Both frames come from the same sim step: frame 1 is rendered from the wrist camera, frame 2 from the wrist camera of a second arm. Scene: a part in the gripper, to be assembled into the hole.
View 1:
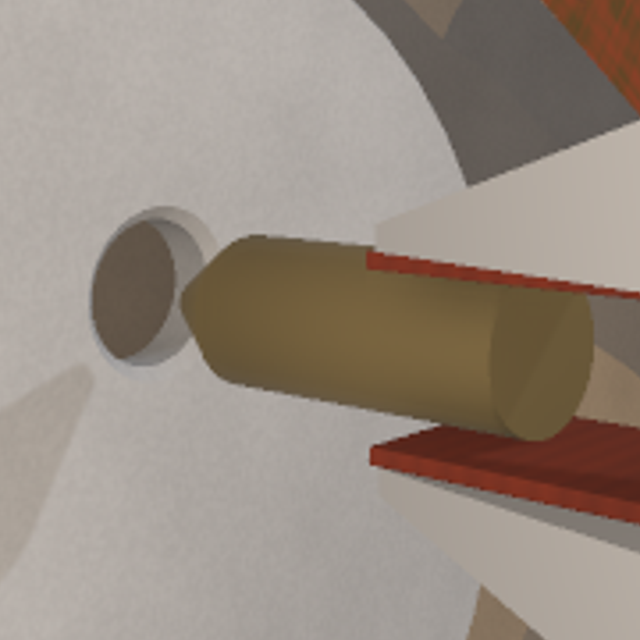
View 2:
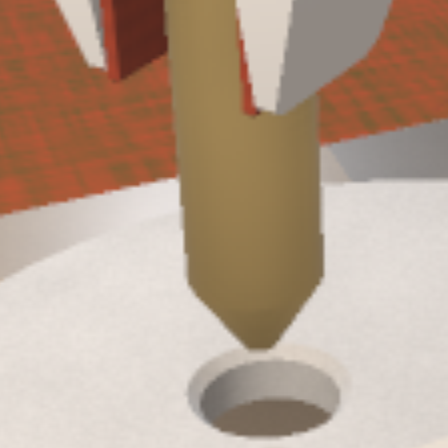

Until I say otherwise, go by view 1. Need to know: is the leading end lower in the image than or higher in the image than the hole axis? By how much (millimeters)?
Lower, 0.3 mm

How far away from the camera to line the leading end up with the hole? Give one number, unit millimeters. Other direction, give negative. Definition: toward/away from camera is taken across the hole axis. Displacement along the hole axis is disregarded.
1.2

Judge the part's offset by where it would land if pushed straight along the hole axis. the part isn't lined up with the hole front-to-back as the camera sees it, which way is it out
forward, toward the camera
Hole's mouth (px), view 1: [159, 293]
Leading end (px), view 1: [193, 301]
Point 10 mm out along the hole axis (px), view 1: [226, 302]
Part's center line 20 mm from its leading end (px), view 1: [340, 322]
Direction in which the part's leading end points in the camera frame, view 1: [-0.76, 0.04, 0.64]
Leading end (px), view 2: [260, 342]
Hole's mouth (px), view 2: [269, 388]
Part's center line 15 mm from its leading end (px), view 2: [252, 216]
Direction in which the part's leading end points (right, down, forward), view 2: [0.03, 0.89, 0.45]
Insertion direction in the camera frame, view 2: [0.03, 0.89, 0.45]
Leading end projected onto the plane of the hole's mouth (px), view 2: [263, 394]
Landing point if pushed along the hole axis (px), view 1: [150, 294]
